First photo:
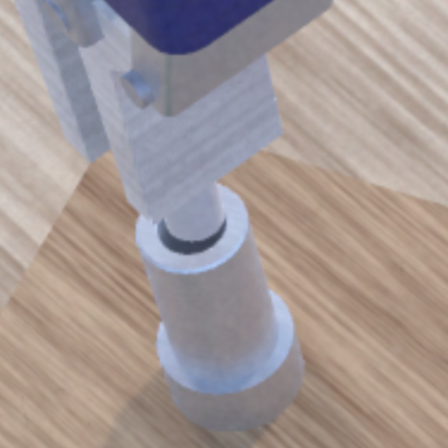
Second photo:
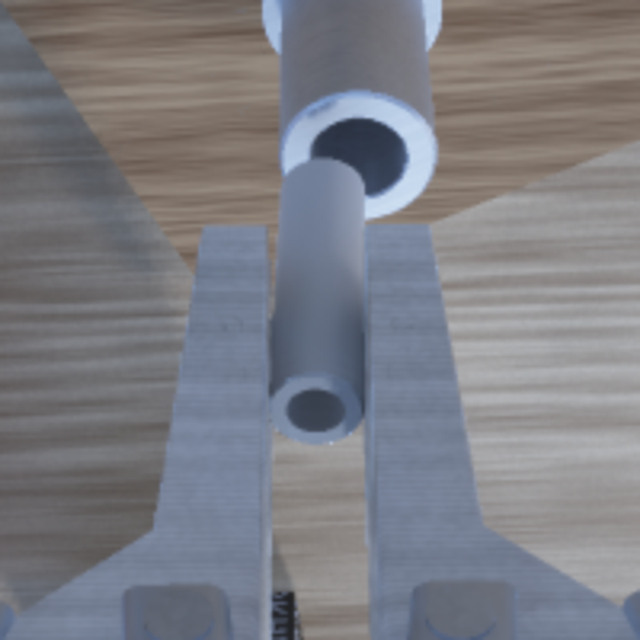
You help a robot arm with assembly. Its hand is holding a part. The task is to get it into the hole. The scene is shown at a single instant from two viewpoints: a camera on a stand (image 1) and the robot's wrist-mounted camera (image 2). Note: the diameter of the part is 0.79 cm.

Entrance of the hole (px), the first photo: [191, 224]
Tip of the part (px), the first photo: [194, 216]
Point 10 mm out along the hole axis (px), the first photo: [177, 181]
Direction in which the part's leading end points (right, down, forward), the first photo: [0.03, 0.52, 0.85]
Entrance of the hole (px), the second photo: [358, 159]
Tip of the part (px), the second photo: [323, 192]
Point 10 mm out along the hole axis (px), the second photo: [360, 223]
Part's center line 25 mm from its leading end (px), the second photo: [316, 372]
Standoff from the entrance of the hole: 6.1 mm
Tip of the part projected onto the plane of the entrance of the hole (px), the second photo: [322, 154]
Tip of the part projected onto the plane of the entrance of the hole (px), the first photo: [202, 242]
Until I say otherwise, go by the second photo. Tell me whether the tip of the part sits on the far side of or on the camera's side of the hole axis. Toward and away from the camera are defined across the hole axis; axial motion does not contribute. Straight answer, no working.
Camera's side
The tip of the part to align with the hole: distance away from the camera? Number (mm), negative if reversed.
0.7
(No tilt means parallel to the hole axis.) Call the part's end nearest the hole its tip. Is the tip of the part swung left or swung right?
It's swung right.
